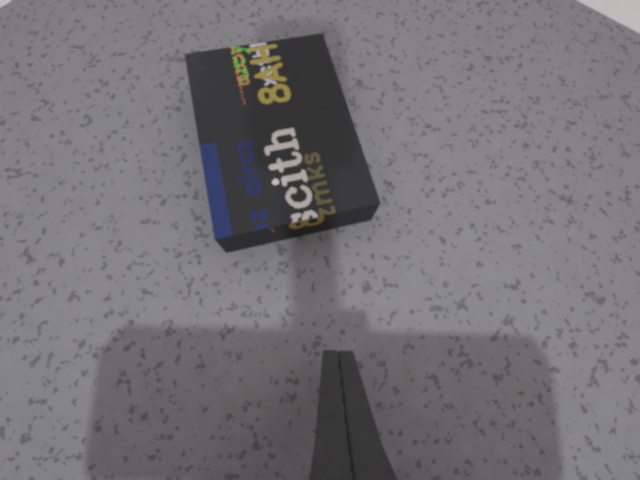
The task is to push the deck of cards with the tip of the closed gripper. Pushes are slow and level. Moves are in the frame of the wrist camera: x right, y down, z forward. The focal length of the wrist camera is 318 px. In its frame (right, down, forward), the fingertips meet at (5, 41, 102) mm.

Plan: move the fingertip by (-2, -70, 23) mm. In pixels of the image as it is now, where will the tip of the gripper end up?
(327, 168)

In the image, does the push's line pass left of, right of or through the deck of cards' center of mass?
Right of it

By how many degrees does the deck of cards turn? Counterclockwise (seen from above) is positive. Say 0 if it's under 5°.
15

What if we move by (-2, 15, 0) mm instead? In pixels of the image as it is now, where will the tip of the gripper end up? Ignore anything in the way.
(330, 414)
